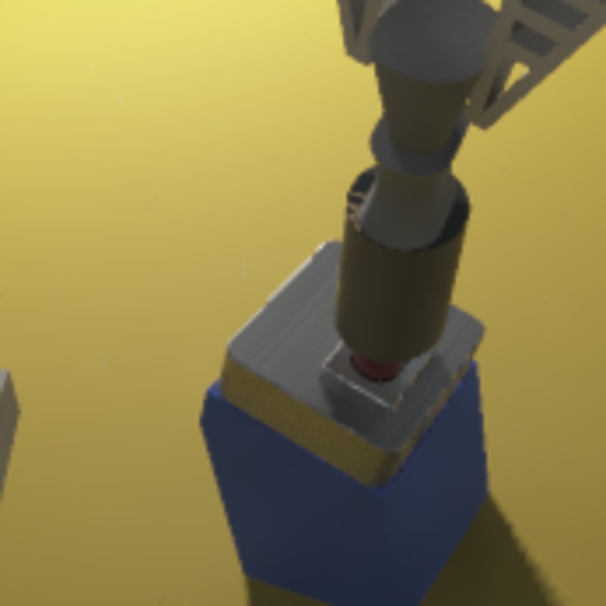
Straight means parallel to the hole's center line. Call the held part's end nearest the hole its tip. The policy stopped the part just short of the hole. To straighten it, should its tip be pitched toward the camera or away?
Its tip should be pitched toward the camera.

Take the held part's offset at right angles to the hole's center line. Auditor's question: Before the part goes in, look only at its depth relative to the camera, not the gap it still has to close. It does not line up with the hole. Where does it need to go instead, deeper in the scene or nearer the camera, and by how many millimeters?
Deeper in the scene, 1.6 mm

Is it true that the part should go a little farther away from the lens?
Yes

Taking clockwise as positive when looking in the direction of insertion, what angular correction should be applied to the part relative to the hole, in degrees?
11°

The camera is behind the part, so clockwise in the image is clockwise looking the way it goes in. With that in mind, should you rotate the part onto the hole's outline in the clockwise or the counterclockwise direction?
Rotate it in the clockwise direction.

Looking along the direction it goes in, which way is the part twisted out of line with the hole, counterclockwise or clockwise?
It's twisted 11° counterclockwise out of line.

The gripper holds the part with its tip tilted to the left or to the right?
The tip is tilted to the right.

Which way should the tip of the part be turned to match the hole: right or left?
Left

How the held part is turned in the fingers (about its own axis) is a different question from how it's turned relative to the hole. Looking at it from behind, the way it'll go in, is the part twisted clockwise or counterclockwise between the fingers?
counterclockwise

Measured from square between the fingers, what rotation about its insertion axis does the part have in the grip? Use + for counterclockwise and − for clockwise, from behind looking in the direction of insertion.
12°

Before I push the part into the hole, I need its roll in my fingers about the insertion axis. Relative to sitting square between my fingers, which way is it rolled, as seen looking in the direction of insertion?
Counterclockwise
